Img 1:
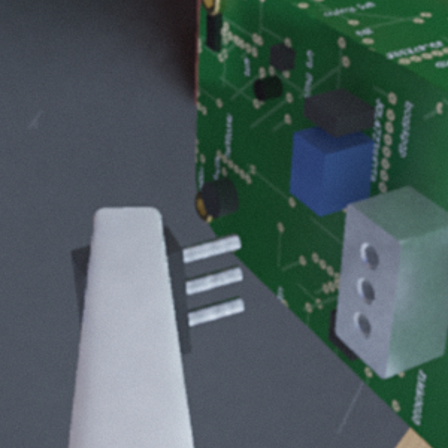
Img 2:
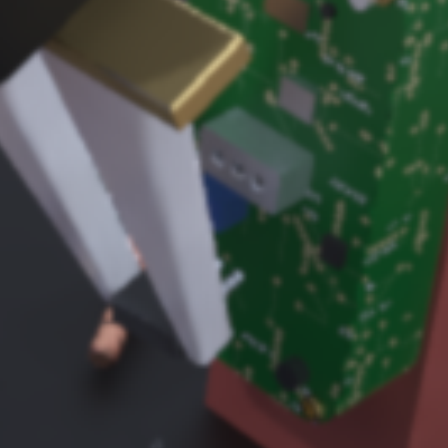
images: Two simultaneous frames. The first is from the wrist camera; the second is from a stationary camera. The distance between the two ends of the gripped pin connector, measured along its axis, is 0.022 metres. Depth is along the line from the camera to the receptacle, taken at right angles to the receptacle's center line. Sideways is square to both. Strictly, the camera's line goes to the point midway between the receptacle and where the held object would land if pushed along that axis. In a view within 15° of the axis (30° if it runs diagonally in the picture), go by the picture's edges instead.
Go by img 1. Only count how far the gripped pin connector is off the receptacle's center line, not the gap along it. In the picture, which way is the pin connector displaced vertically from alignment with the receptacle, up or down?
Up
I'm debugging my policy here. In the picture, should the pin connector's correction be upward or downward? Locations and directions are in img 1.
Downward
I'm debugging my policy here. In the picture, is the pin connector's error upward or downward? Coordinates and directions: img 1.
Upward
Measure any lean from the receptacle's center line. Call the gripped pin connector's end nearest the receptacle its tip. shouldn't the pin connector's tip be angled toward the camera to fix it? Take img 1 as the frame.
no
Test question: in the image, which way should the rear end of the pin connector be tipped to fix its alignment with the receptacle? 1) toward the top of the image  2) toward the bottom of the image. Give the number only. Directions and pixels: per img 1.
2
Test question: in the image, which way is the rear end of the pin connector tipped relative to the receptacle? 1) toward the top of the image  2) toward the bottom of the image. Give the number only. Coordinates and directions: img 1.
1
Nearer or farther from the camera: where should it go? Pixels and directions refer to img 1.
nearer
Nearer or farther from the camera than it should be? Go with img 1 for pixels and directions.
farther
